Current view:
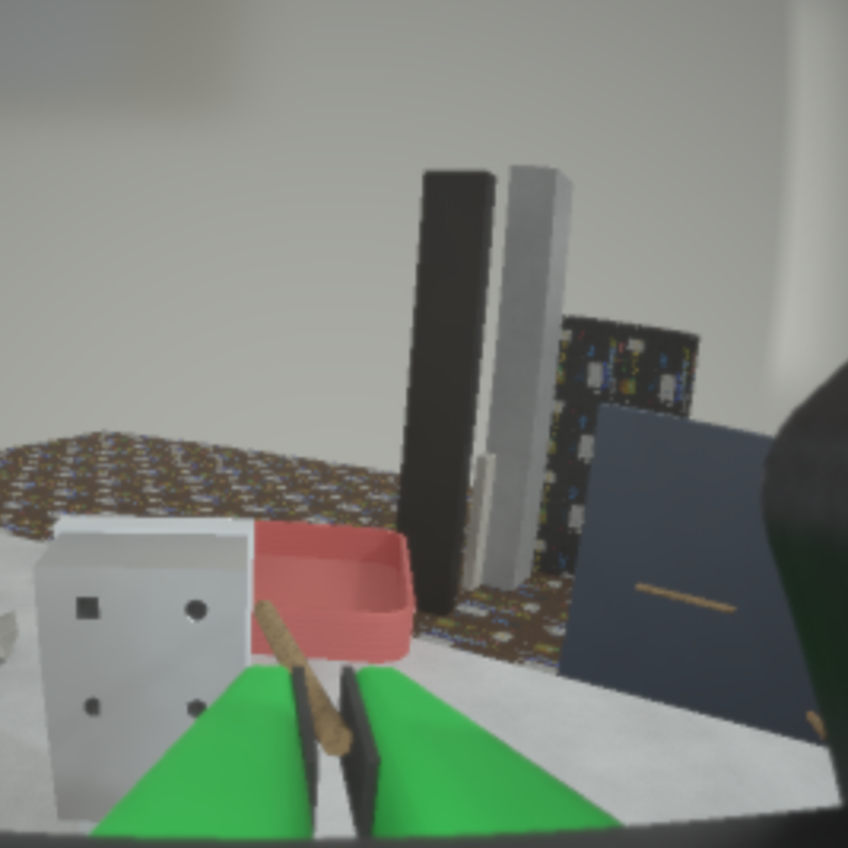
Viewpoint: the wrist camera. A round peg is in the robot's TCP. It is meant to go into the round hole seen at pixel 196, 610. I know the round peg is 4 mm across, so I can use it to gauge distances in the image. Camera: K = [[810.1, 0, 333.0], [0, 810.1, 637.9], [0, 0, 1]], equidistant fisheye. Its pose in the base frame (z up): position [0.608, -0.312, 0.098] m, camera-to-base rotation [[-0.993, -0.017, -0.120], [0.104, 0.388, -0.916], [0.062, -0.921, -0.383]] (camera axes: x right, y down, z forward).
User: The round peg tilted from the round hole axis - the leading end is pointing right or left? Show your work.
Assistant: Leading end at [263, 609]
50 mm back along its center line: [318, 709]
If it were straight, that would be at [273, 743]
The difference has a component of 42.7 px right
At about 7.5 px/mm, that's 42.7 / 7.5 = 5.7 mm
Its tail end leans asin(5.7 / 50) = 7° that way, so its leading end points left
So: Left
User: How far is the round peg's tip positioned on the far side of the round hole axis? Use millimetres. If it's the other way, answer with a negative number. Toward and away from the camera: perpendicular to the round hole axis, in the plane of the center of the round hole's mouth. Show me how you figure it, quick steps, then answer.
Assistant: Leading end at [263, 609], round hole at [196, 610]
Gap along the axis ≈ 4.4 mm
Pushed straight in, it lands at [263, 601]
Its miss has a component of 11.2 px towards the camera
Scale that way ≈ 4.8 px/mm
Offset = 11.2 / 4.8 = 2.3 mm
So: -2.3
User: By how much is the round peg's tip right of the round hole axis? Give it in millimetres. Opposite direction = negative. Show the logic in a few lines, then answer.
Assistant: Leading end at [263, 609], round hole at [196, 610]
Gap along the axis ≈ 4.4 mm
Pushed straight in, it lands at [263, 601]
Its miss has a component of 66.7 px right
Scale that way ≈ 5.12 px/mm
Offset = 66.7 / 5.12 = 13.0 mm
So: 13.0
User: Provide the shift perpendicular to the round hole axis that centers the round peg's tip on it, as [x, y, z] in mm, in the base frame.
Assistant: [13.1, 0.0, -2.0]
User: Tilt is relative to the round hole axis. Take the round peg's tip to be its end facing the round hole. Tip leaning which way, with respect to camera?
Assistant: Away from the camera.
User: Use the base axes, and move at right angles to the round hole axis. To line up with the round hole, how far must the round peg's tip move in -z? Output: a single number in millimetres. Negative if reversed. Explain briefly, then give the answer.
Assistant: Move right ≈ -13.0 mm, along [-1.00, 0.00, -0.02]
Move away from the camera ≈ 2.3 mm, along [0.02, 0.00, -1.00]
z: -13.0 × -0.02 + 2.3 × -1.0 = -2.0 mm
So: 2.0
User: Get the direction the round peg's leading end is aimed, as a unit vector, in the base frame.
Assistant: [0.12, -0.99, -0.10]
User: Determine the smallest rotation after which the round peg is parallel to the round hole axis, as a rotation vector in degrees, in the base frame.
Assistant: [-6, 0, -7]
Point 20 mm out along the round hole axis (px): [190, 651]
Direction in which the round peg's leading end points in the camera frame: [-0.22, -0.29, 0.93]
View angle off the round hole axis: 21 deg
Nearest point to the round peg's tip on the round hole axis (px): [195, 618]
